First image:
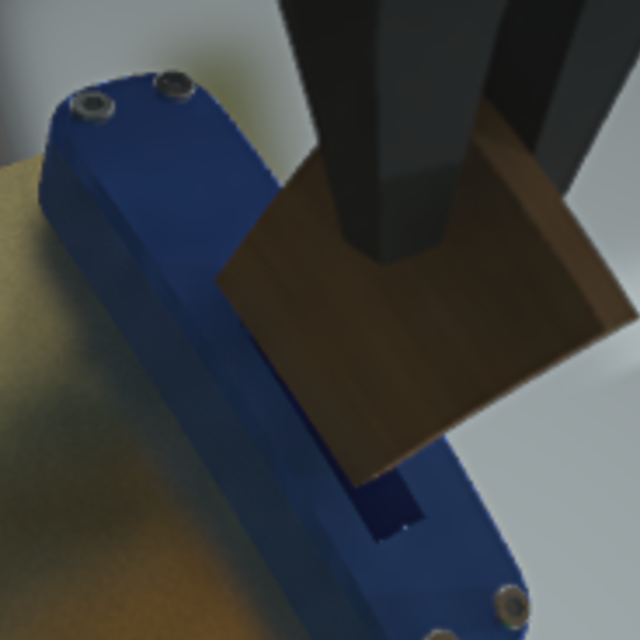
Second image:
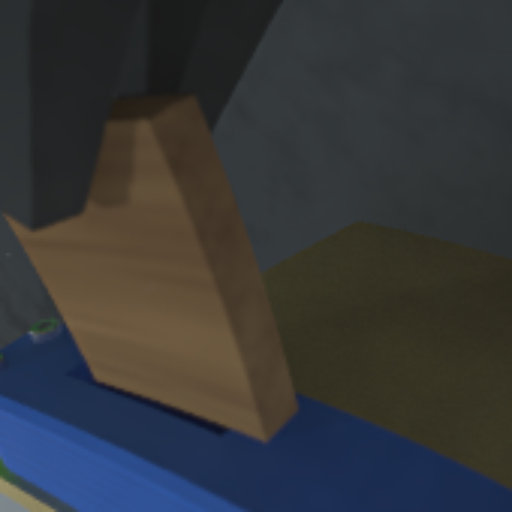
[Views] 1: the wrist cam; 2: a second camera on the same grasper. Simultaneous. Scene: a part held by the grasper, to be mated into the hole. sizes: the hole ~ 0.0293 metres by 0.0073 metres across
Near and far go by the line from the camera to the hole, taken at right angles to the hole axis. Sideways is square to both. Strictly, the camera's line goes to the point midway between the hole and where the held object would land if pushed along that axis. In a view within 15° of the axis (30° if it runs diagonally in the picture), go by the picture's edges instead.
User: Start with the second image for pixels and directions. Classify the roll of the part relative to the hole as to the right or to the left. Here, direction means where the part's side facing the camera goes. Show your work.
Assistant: Across its leading end, its midline runs from (173, 407) to (204, 378)
Matched to the hole, that would run from (172, 407) to (205, 378)
So it's rolled about 2° to the right
Answer: right
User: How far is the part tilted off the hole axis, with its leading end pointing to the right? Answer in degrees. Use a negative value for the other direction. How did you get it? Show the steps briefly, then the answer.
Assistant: Leading end at (189, 392)
20 mm back along its center line: (129, 251)
If it were straight, that would be at (144, 241)
The difference has a component of 18.6 px to the left
At about 9.55 px/mm, that's 18.6 / 9.55 = 1.9 mm
Its back end leans asin(1.9 / 20) = 5° that way, so its leading end points to the right
Answer: 5
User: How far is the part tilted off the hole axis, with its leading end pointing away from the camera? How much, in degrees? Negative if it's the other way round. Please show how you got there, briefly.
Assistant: Leading end at (189, 392)
20 mm back along its center line: (129, 251)
If it were straight, that would be at (144, 241)
The difference has a component of 5.0 px nearer to the camera
At about 3.02 px/mm, that's 5.0 / 3.02 = 1.7 mm
Its back end leans asin(1.7 / 20) = 5° that way, so its leading end points further from the camera
Answer: 5
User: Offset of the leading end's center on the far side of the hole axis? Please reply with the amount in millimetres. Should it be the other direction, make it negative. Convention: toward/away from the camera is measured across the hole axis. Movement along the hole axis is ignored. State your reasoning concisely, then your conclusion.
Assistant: The second image: leading end at (189, 392), hole at (154, 386)
The first image: leading end at (303, 372), hole at (333, 416)
Let g be the gap along the axis, d the offset away from the second image's camera, and s the offset to the right in the second image
s ≈ 3.9 mm
In the second image it looks -1.8 mm out along the axis: 0.87 g + 0.5 d - 0.01 s = -1.8
In the first image it looks 1.2 mm out along the axis: 0.54 g - 0.67 d - 0.51 s = 1.2
Solving: g = 0.5 mm, d = -4.4 mm
Answer: -4.4
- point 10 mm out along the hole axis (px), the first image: (373, 380)
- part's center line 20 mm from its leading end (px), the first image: (406, 276)
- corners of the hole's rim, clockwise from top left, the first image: (237, 320), (291, 300), (426, 517), (376, 544)
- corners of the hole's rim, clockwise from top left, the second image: (63, 374), (102, 349), (262, 405), (220, 436)
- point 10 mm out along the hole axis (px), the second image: (132, 317)
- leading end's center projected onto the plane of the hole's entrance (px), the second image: (190, 396)
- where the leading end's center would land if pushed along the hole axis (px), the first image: (301, 374)
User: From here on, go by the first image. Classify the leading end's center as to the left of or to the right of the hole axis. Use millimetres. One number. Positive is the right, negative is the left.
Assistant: -5.7
